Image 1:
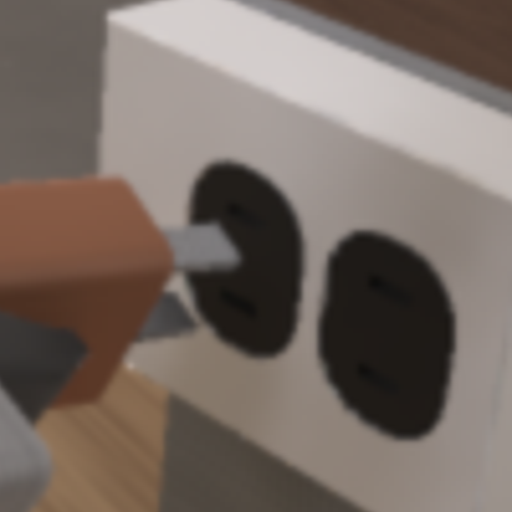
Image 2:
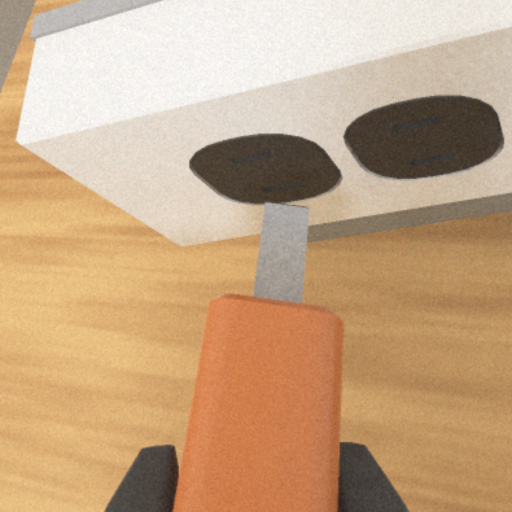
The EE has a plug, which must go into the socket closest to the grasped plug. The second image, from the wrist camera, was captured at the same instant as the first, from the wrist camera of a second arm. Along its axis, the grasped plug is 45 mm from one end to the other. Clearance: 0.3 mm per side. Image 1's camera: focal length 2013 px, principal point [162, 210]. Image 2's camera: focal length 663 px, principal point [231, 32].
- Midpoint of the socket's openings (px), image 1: [242, 260]
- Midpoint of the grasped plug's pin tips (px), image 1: [207, 279]
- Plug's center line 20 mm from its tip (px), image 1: [83, 293]
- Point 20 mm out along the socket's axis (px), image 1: [131, 302]
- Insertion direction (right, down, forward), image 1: [0.73, -0.25, 0.64]
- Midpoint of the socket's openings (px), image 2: [267, 173]
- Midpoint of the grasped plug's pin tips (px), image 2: [285, 225]
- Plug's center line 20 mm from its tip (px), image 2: [270, 368]
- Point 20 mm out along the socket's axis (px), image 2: [273, 303]
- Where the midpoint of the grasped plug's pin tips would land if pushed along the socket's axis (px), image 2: [282, 166]
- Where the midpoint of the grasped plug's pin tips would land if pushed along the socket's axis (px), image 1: [259, 259]

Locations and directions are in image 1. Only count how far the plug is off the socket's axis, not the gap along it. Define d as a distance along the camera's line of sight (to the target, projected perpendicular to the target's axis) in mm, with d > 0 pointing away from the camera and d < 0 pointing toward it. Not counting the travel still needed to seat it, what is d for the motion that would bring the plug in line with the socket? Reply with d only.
3

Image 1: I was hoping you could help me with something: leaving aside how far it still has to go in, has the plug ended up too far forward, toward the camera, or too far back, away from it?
forward

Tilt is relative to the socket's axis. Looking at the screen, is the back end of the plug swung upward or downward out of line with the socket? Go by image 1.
upward

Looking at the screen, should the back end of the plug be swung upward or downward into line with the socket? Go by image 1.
downward

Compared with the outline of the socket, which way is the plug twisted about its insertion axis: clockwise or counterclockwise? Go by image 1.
It's twisted clockwise.

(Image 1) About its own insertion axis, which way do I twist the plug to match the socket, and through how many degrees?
Counterclockwise, through 23 degrees.

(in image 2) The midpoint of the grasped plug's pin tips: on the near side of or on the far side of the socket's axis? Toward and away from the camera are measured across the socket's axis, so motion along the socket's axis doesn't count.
Near side

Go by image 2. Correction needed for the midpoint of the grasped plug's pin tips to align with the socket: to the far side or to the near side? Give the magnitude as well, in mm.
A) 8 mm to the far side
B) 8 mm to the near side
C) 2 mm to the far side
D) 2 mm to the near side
C
